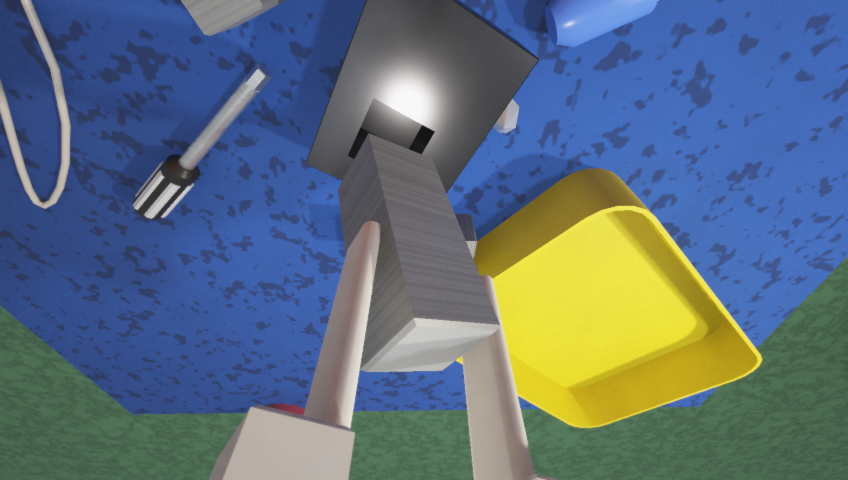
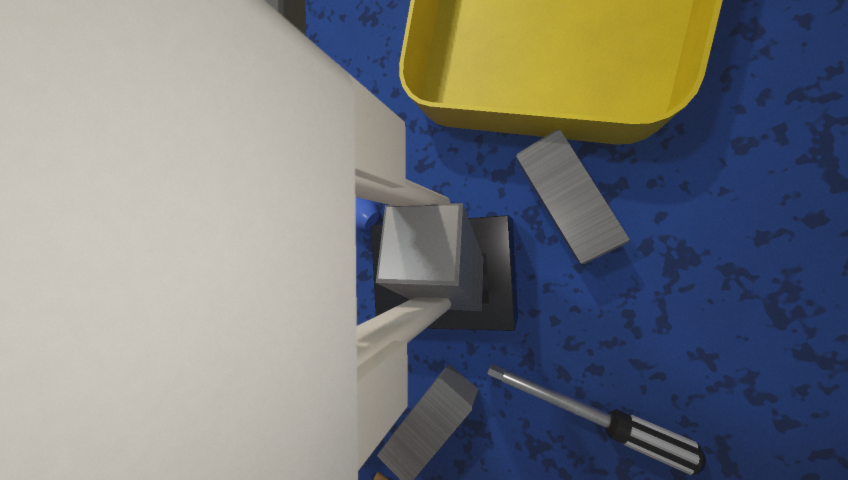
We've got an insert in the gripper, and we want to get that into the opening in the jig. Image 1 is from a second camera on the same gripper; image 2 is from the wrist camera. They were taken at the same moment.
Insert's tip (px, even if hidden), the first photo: (384, 172)
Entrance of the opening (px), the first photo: (390, 144)
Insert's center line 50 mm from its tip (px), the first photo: (411, 276)
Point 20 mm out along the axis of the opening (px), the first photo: (386, 164)
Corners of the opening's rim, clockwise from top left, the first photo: (373, 97), (435, 131), (404, 183), (347, 155)
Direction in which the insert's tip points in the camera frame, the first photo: [-0.24, -0.75, 0.61]
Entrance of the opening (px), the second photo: (462, 278)
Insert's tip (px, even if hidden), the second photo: (456, 283)
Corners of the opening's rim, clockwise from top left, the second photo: (437, 254), (486, 252), (488, 303), (440, 303)
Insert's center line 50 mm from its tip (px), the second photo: (435, 260)
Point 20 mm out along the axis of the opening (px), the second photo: (455, 282)
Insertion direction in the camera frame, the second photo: [0.31, -0.01, 0.95]
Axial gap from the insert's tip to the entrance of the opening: 24 mm
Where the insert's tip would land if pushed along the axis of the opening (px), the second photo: (465, 278)
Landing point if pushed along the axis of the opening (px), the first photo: (389, 146)

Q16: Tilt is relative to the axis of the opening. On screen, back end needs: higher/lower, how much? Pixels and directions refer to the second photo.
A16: Lower, 18°

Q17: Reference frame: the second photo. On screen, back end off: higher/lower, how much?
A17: Higher, 18°

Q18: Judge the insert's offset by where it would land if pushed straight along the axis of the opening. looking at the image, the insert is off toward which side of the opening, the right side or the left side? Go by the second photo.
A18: the right side

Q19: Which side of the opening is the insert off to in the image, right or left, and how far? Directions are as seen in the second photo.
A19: Right, 2 mm

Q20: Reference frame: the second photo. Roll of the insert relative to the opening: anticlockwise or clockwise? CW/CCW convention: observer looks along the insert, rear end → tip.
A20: Clockwise

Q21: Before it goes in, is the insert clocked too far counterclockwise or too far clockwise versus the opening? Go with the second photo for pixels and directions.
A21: clockwise

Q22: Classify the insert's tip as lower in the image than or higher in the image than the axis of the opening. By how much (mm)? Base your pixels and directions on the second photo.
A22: 0 mm
